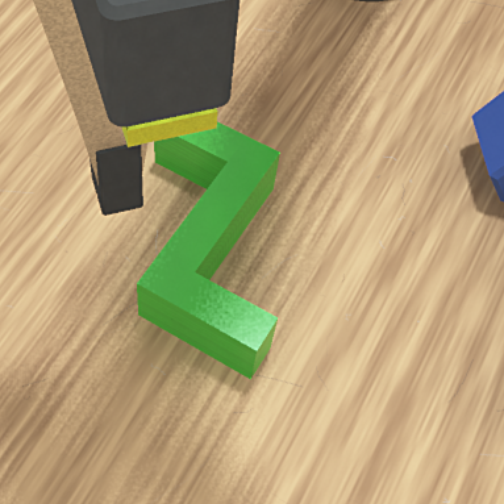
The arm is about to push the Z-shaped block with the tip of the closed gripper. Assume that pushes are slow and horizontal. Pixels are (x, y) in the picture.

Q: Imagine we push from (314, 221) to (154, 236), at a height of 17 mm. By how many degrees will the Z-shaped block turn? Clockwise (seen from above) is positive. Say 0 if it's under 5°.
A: -36
